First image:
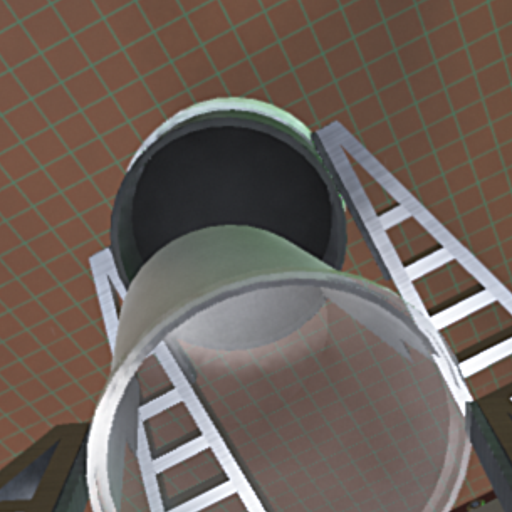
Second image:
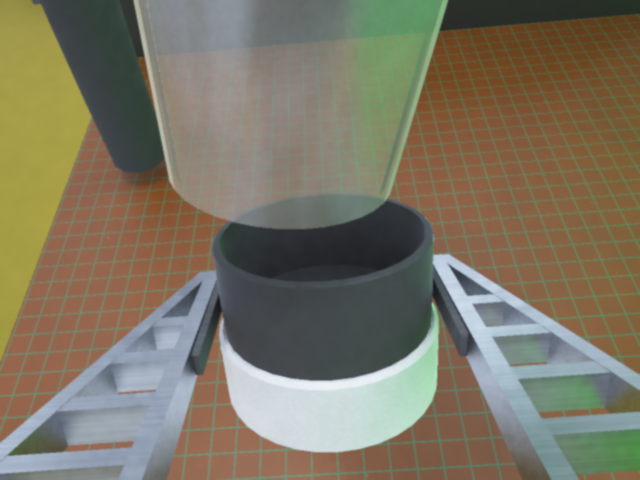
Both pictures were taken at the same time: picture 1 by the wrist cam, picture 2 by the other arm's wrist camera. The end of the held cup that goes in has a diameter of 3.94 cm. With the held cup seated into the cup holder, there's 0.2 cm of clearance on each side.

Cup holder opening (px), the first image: (228, 239)
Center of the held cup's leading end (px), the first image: (227, 330)
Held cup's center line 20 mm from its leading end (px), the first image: (247, 373)
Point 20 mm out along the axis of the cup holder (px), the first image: (225, 262)
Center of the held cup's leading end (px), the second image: (282, 170)
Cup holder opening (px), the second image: (321, 230)
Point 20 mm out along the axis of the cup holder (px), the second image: (315, 138)
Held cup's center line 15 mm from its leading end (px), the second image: (286, 87)
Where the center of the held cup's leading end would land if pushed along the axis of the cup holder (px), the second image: (291, 258)
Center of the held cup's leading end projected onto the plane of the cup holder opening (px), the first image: (230, 303)

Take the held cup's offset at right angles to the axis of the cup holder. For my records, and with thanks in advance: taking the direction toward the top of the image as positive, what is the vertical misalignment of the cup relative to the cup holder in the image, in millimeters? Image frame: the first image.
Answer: -13 mm

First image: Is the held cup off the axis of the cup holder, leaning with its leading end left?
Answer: Yes

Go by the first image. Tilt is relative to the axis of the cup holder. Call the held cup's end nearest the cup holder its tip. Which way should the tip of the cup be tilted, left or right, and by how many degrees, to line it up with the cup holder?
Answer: Right, 11 degrees

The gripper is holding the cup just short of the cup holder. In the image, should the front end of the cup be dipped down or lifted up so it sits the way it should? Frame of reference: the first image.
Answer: down

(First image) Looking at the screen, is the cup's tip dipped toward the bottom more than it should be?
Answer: No

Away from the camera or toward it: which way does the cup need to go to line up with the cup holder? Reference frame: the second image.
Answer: away

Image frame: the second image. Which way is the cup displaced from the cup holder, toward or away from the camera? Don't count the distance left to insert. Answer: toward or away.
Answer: toward
